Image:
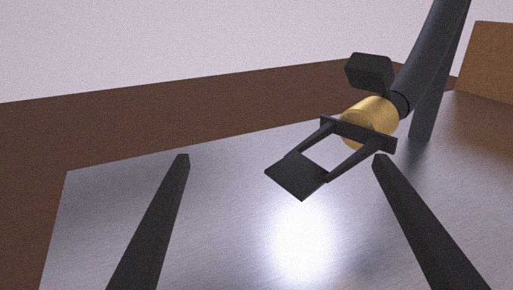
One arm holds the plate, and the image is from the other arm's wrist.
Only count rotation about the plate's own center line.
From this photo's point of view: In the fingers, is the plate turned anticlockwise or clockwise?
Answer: Clockwise
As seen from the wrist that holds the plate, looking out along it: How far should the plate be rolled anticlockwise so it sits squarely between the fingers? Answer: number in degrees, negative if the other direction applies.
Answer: -11
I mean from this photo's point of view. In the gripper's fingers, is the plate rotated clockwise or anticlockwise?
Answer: Clockwise
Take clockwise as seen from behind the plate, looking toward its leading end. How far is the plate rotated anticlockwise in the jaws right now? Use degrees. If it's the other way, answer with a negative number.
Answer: 11
